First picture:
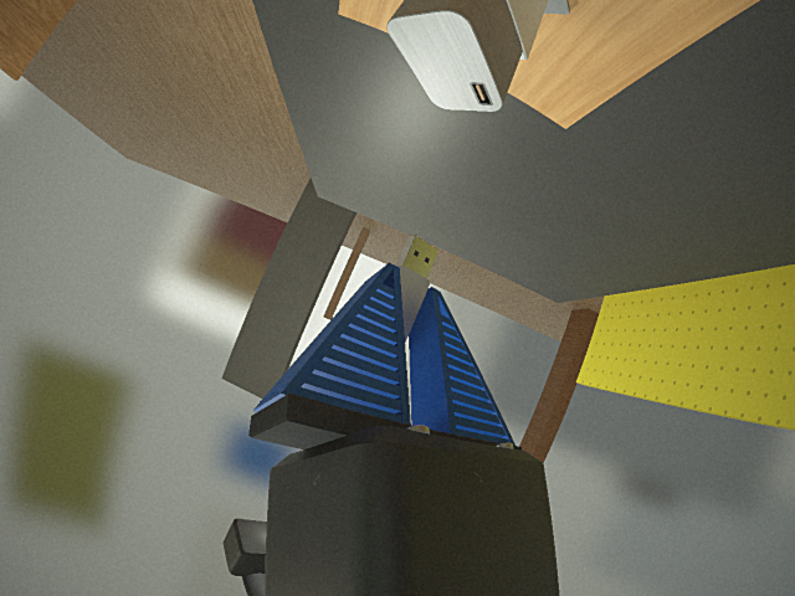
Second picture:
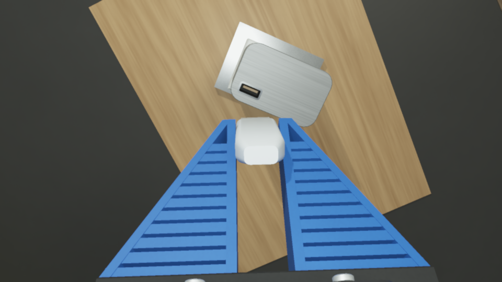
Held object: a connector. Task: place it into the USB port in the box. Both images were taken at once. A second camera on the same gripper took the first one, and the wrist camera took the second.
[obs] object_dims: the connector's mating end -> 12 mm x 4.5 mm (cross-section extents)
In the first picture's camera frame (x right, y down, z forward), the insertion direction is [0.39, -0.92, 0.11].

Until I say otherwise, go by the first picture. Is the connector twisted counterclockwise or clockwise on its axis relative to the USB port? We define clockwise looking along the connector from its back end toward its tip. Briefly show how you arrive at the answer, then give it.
Across its tip, its midline runs from (411, 234) to (435, 249)
Matched to the USB port, that would run from (417, 235) to (430, 249)
So it's rolled about 24° counterclockwise
Answer: counterclockwise
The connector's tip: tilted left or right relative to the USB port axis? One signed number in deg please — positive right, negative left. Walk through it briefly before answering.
Tip at (423, 242)
10 mm back along its center line: (413, 267)
If it were straight, that would be at (413, 267)
The difference has a component of 0.0 px left
At about 2.82 px/mm, that's 0.0 / 2.82 = 0.0 mm
Its back end leans asin(0.0 / 10) = 0° that way
Answer: 0
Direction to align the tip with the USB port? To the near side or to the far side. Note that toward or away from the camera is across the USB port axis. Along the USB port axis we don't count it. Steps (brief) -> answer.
Tip at (423, 242), USB port at (481, 94)
Gap along the axis ≈ 75.1 mm
Pushed straight in, it lands at (487, 91)
Its miss has a component of 4.7 px to the near side
Scale that way ≈ 1.4 px/mm
Offset = 4.7 / 1.4 = 3.4 mm
Answer: far side
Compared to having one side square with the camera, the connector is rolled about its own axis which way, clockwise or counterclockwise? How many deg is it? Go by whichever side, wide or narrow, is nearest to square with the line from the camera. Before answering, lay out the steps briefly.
Across its tip, its midline runs from (411, 234) to (435, 249)
Square to the camera, that would run from (408, 235) to (439, 248)
So it's rolled about 34° clockwise
Answer: clockwise, 34 deg
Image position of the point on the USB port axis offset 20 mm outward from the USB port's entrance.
(467, 127)
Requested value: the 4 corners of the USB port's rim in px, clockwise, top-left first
(471, 83), (482, 84), (491, 104), (480, 103)
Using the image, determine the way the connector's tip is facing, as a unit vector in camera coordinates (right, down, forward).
[0.39, -0.92, 0.11]
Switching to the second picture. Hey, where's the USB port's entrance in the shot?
(249, 90)
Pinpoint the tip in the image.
(255, 122)
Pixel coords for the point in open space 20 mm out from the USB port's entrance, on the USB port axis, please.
(250, 95)
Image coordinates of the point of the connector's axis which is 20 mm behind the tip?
(257, 134)
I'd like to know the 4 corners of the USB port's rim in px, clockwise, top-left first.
(242, 82), (261, 90), (257, 98), (238, 90)
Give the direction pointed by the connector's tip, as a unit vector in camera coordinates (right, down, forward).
[-0.03, -0.26, 0.97]
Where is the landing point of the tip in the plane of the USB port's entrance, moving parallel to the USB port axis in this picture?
(250, 97)
